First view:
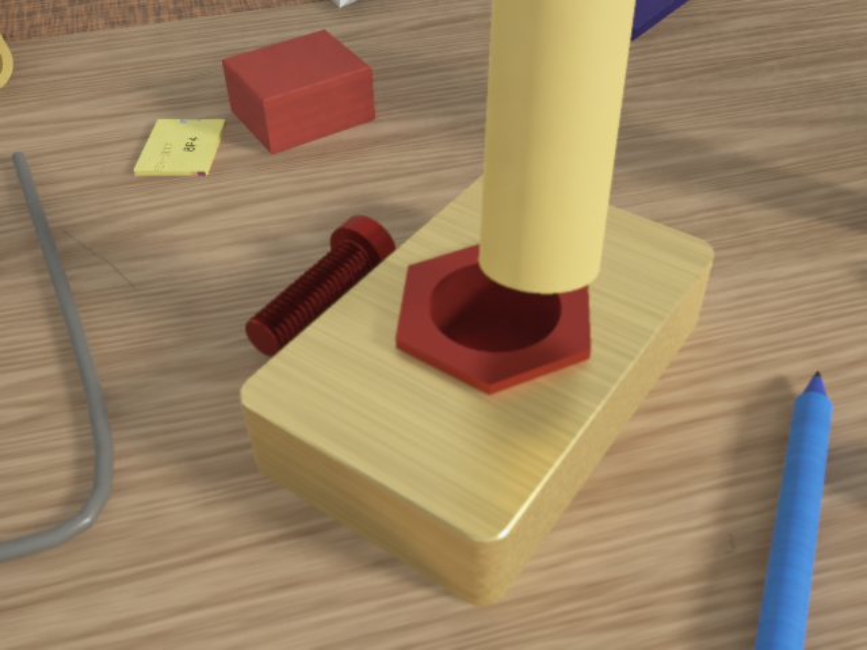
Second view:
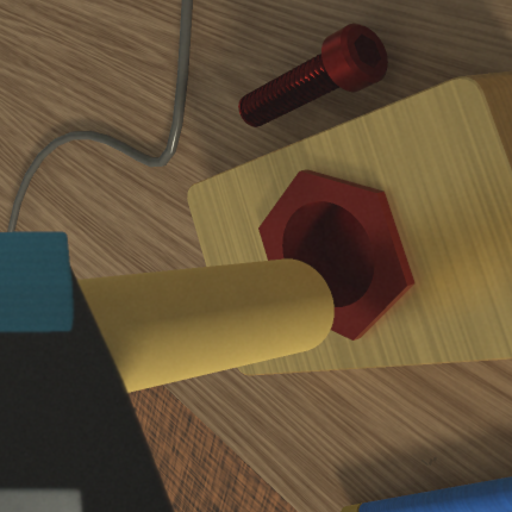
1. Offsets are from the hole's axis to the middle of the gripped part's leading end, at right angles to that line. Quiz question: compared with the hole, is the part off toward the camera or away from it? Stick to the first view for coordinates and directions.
Toward it

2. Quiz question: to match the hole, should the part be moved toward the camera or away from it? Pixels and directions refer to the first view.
Away from it

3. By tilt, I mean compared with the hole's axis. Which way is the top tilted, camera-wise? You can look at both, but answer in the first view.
Away from the camera.

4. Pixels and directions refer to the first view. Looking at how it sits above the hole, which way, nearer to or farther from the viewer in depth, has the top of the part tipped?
Away from the viewer

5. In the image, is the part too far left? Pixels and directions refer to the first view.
No

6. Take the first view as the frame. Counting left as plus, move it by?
9.1 mm
